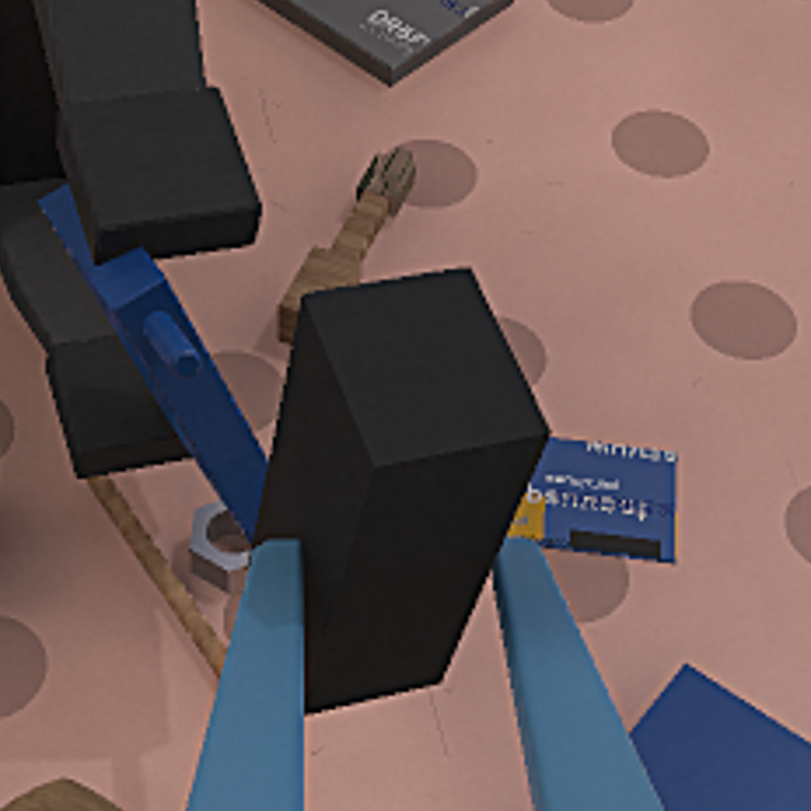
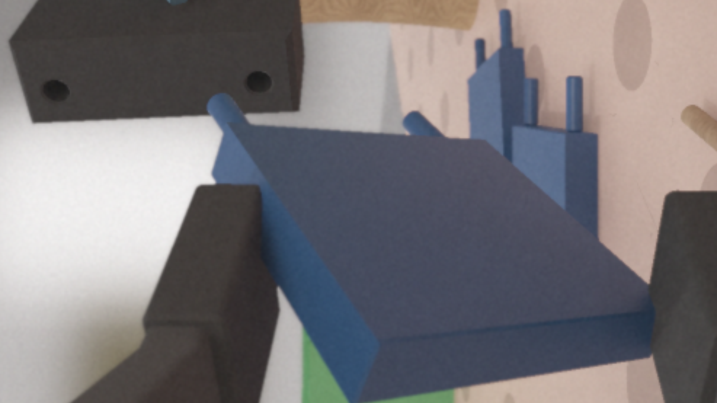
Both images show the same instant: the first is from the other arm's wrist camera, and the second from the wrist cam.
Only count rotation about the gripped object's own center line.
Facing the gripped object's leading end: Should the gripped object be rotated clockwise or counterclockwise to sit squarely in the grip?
Clockwise
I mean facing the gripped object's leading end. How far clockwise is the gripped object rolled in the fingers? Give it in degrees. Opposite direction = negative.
-24
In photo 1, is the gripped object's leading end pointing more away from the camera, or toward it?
Toward
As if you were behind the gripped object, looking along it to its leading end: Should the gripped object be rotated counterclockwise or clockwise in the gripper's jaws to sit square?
Counterclockwise
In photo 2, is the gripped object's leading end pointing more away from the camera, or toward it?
Away
